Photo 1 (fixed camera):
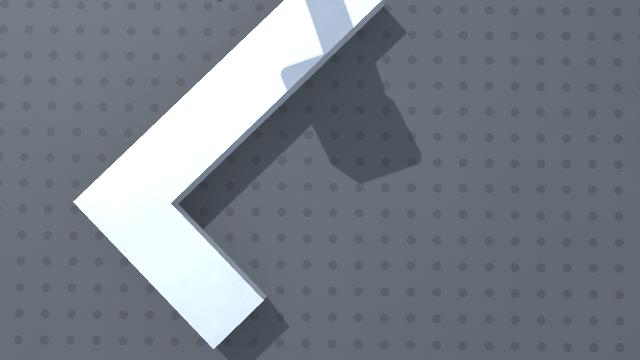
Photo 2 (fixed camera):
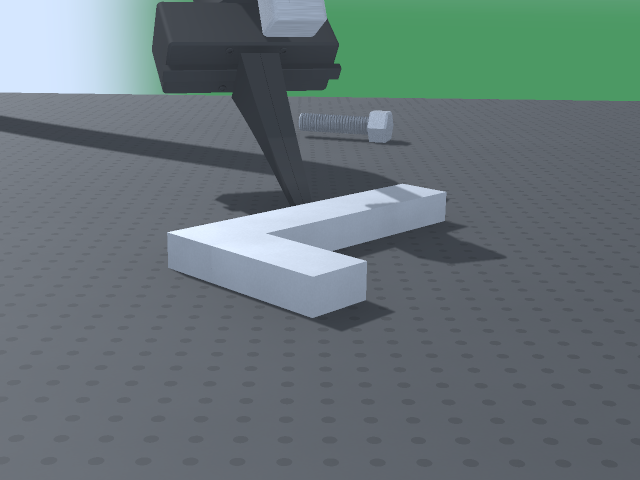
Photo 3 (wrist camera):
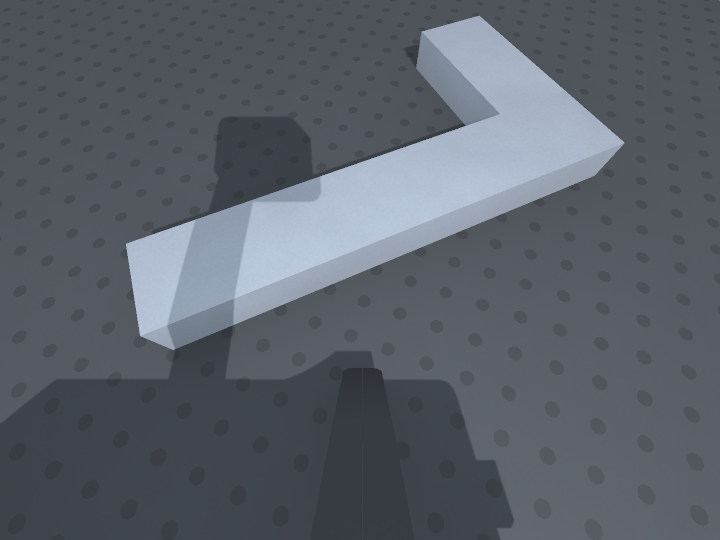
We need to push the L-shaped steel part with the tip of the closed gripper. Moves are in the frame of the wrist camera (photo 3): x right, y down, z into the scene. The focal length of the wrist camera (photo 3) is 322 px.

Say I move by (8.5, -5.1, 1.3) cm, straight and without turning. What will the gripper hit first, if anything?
Nothing

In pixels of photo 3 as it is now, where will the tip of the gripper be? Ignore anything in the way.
(633, 199)

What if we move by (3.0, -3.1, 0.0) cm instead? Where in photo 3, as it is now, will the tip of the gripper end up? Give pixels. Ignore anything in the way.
(473, 261)

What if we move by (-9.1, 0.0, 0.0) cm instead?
(29, 374)

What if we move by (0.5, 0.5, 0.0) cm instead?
(380, 393)
